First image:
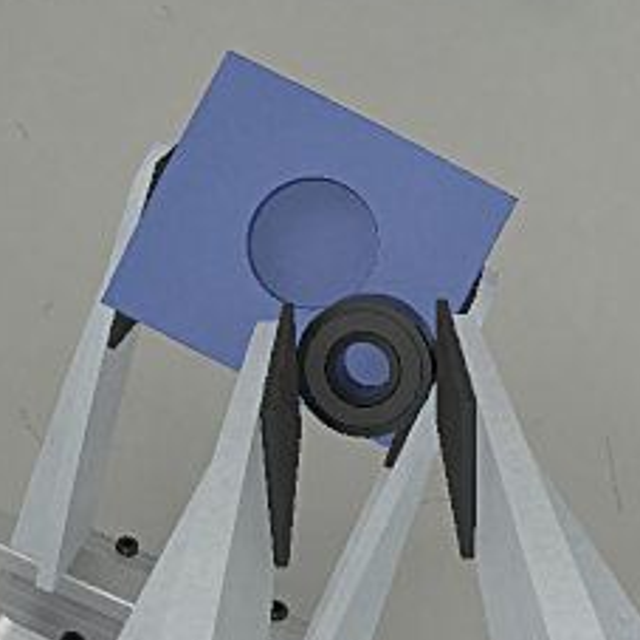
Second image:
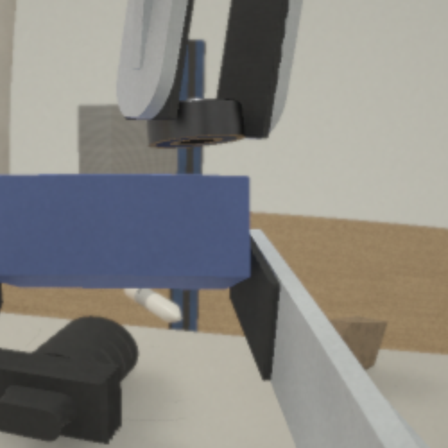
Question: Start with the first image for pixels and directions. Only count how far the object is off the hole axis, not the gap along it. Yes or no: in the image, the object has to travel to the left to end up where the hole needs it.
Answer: Yes

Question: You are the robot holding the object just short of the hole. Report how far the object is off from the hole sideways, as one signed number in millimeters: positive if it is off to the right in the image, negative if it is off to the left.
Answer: +8 mm

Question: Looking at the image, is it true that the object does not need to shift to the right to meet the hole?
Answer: Yes

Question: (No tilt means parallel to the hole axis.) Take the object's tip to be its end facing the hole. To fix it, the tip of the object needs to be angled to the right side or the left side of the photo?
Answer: It needs to be angled to the left side.

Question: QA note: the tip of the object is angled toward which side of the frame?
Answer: Right

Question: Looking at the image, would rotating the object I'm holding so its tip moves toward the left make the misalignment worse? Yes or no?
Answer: No

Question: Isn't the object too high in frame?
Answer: No

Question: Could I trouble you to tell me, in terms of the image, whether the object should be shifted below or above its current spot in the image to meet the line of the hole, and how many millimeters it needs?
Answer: Above, 15 mm

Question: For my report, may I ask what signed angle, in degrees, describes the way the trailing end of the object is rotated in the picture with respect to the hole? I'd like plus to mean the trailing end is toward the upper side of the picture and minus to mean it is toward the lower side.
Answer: -5.1°

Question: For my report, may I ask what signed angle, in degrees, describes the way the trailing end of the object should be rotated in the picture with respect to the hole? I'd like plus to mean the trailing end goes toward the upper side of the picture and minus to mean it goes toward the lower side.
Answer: +5.1°

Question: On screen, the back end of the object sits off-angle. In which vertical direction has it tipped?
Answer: Down
